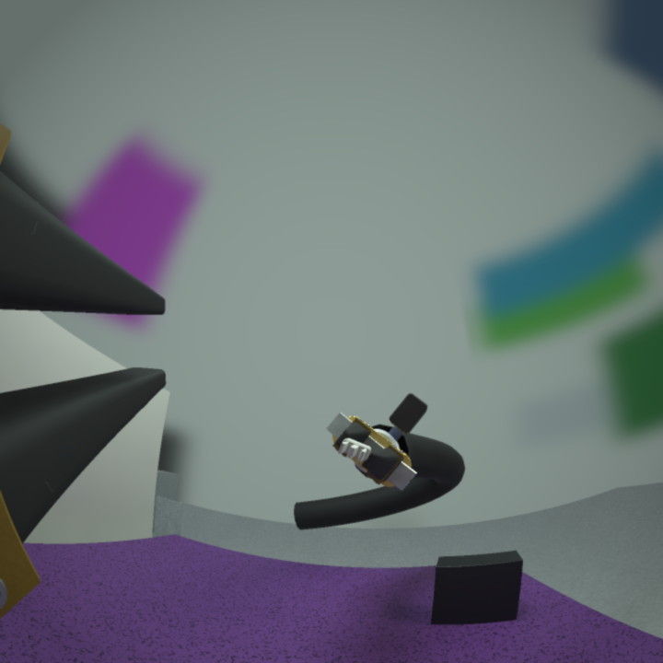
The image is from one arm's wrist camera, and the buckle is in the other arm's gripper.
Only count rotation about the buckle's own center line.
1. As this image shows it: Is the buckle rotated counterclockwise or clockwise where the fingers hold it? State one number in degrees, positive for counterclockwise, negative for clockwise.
17.0
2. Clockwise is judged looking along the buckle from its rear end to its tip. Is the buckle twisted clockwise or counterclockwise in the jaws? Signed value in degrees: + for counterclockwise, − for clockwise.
-17.0
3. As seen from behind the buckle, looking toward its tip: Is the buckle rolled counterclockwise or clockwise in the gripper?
Clockwise
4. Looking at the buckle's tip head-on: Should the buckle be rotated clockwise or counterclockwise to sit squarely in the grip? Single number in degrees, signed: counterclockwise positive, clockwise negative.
-17.0
